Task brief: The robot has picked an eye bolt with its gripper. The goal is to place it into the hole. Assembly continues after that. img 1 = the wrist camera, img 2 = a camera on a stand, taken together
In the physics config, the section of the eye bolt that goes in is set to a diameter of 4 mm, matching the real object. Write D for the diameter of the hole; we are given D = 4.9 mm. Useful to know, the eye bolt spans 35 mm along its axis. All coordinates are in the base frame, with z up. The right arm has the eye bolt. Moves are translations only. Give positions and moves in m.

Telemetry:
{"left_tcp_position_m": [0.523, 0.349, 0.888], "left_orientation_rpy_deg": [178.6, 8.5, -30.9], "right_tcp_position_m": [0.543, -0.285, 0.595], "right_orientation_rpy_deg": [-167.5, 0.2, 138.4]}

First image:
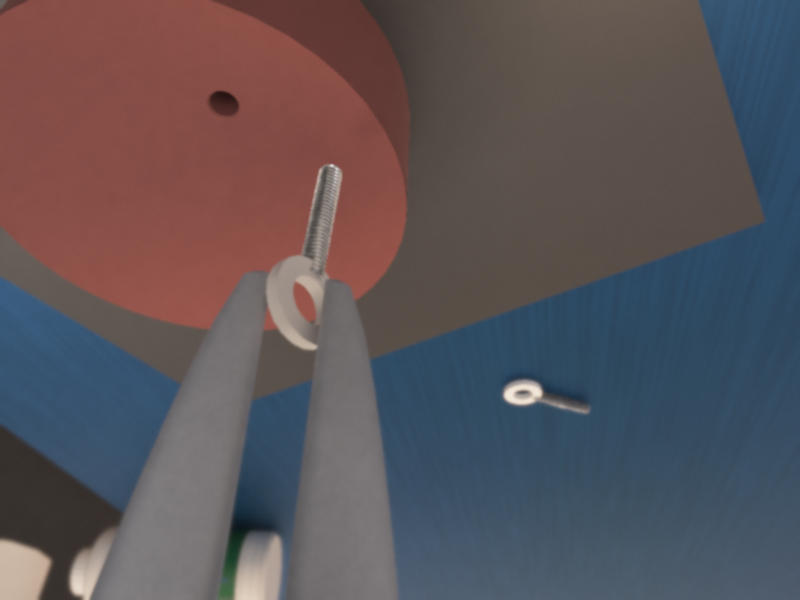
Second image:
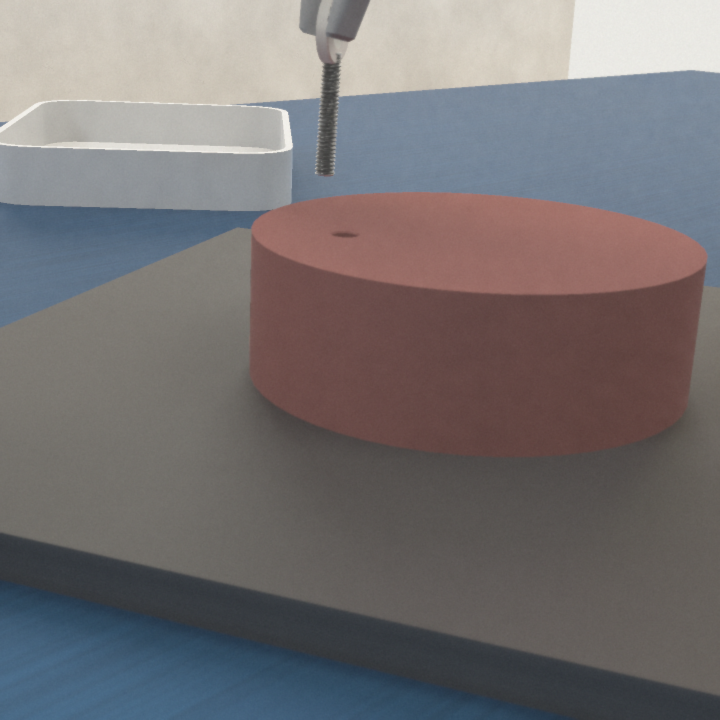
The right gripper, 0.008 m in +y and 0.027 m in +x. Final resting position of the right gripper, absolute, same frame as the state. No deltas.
[0.570, -0.277, 0.595]

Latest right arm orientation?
[-167.5, 0.2, 138.4]
